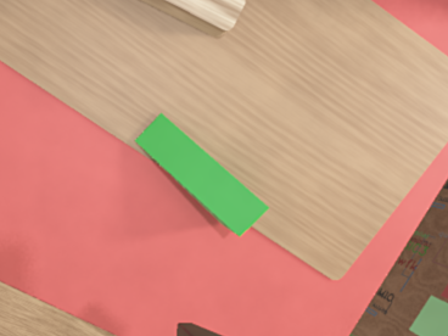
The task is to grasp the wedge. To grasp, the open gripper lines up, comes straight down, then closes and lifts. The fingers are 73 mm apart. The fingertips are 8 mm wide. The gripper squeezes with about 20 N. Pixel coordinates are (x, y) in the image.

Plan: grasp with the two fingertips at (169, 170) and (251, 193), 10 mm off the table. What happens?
A finger hits the wedge on the way in.
